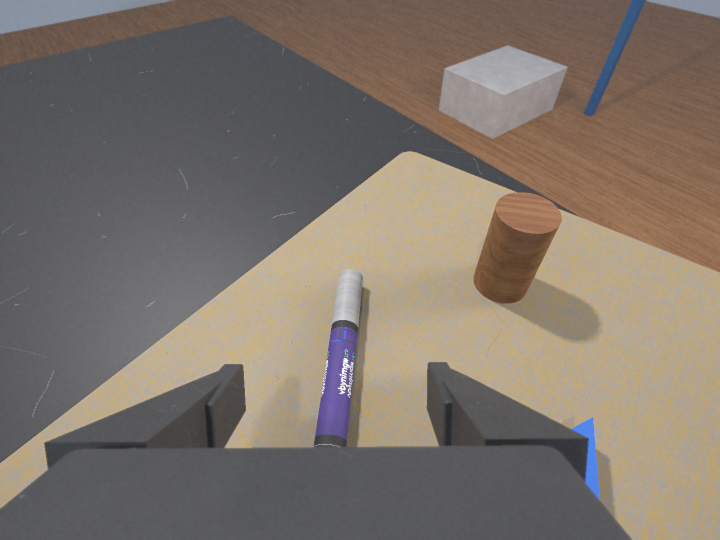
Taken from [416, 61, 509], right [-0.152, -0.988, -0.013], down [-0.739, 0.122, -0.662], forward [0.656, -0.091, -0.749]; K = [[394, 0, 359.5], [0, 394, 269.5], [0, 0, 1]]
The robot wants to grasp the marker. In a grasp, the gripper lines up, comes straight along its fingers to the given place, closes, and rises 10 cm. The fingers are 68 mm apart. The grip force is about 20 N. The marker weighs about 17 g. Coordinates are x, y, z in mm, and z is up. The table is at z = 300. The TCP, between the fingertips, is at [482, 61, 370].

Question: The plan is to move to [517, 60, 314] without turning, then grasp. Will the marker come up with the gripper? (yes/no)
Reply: yes

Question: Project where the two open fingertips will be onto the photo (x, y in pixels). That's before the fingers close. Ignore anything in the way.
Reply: [274, 371] and [400, 370]
